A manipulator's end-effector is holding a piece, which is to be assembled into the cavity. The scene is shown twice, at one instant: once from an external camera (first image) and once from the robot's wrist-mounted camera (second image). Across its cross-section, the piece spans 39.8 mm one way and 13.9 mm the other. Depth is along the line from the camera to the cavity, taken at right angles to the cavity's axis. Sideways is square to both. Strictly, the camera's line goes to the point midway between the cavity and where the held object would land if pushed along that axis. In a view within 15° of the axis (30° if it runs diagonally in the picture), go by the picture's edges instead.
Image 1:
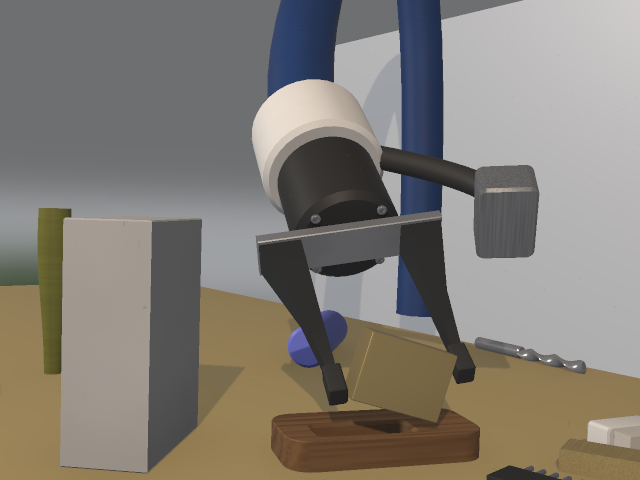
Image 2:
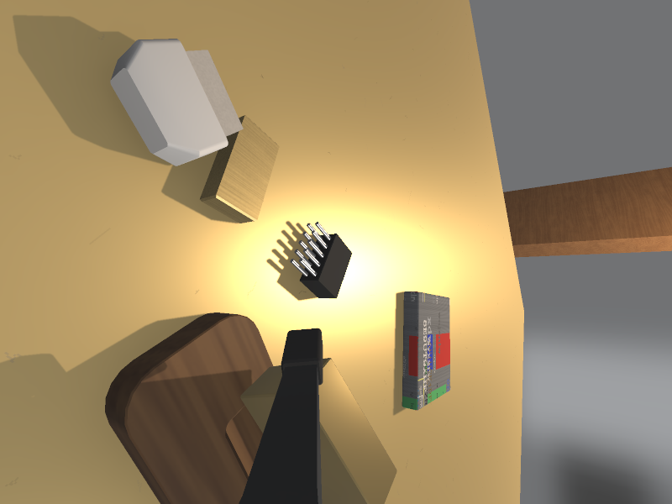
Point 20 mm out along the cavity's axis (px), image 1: (364, 381)
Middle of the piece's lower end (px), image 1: (389, 407)
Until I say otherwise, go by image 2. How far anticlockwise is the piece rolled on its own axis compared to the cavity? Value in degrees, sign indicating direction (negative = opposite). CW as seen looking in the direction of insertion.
-1
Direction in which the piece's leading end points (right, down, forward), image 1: [-0.30, 0.95, -0.03]
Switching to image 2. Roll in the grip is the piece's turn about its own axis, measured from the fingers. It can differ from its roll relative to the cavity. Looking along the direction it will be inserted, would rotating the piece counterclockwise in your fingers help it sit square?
No
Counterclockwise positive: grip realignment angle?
-7°
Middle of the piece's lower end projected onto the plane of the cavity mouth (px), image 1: (388, 429)
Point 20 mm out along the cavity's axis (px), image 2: (314, 476)
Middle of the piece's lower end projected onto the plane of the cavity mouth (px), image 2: (267, 423)
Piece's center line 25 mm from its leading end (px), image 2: (341, 434)
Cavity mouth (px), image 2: (269, 455)
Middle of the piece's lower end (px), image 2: (286, 430)
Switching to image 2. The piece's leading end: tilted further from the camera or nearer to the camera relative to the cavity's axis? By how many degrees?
Further, 15°
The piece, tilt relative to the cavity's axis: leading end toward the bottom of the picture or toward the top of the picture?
Down
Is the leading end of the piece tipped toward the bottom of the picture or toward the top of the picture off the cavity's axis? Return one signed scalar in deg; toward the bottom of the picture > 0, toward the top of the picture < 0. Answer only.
+8
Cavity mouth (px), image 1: (362, 427)
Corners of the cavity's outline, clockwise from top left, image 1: (309, 425), (402, 420), (417, 430), (320, 436)
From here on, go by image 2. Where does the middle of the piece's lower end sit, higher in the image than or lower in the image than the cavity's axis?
Higher
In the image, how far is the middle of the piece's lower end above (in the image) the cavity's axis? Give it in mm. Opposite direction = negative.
+8.3
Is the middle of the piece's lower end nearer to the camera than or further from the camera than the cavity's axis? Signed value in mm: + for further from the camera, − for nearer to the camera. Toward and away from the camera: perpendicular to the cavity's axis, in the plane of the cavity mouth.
-7.0
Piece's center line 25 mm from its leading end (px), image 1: (407, 351)
